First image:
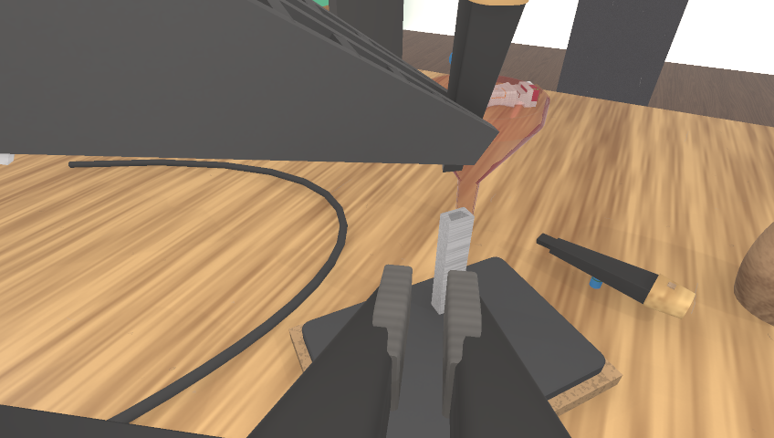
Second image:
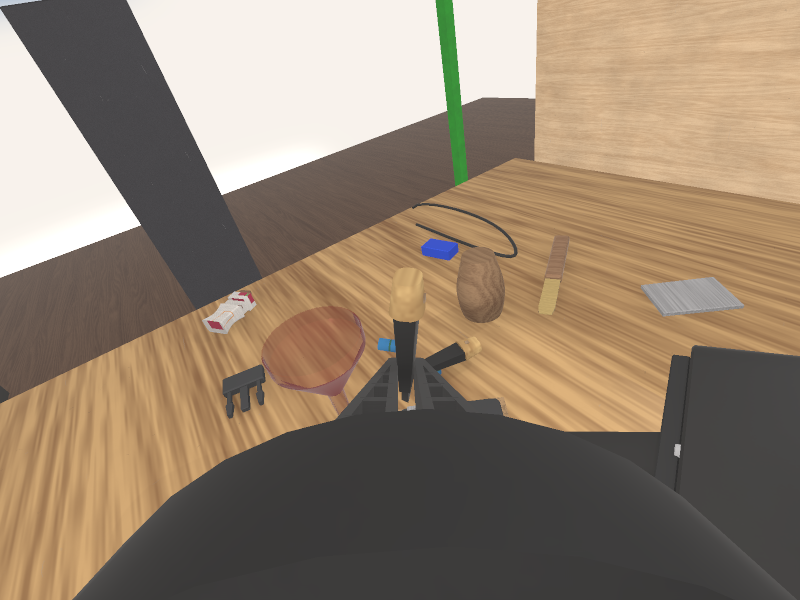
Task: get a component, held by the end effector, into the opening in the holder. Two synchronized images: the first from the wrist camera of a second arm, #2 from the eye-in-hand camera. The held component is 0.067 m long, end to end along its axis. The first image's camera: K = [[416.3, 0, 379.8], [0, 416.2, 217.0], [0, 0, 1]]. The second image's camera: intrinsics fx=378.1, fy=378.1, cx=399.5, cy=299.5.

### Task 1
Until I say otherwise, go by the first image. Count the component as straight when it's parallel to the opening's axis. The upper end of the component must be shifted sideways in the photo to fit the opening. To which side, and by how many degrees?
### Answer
Left, 6°
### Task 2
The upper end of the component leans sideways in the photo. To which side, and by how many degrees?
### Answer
Right, 6°
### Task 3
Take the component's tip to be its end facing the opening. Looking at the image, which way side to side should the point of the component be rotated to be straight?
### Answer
Right
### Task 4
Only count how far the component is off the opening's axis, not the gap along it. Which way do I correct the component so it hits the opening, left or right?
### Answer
right
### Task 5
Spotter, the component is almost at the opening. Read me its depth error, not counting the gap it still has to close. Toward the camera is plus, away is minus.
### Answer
+2.6 mm
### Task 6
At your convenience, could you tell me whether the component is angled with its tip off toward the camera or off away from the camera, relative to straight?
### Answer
Away
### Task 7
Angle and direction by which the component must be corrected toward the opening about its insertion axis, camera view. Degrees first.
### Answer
11° counterclockwise
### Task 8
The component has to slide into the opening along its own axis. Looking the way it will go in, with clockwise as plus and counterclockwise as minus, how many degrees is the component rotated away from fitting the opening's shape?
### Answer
+11°
